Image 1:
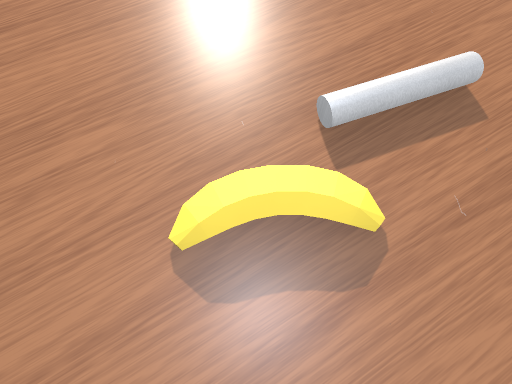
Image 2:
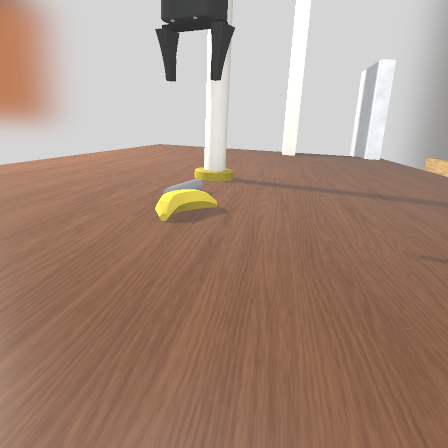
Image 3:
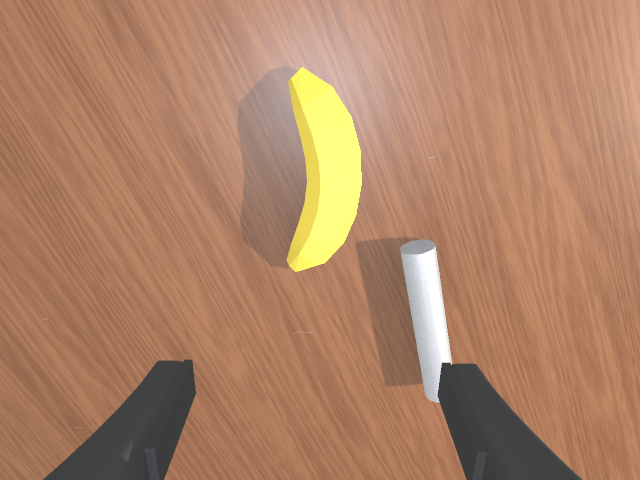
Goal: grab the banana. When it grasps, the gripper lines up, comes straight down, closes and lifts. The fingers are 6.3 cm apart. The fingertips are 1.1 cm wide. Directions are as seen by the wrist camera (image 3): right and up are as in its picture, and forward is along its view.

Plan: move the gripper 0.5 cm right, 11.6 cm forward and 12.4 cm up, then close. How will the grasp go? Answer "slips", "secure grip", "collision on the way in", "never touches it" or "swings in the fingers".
never touches it

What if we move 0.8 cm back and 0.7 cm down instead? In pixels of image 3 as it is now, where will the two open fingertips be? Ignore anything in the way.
(185, 416) and (448, 418)

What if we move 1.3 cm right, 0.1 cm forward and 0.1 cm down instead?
(247, 377) and (490, 379)

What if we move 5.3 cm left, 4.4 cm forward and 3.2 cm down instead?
(77, 429) and (255, 430)

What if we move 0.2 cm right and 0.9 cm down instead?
(202, 410) and (447, 413)
